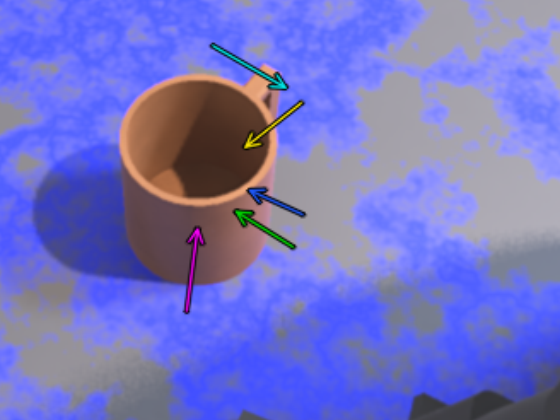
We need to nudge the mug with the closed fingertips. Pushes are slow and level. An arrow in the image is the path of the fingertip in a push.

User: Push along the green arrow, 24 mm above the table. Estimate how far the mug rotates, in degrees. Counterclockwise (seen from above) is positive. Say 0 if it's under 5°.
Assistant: 0

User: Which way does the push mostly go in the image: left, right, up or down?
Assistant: left

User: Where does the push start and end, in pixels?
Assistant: From [293, 247] to [236, 211]
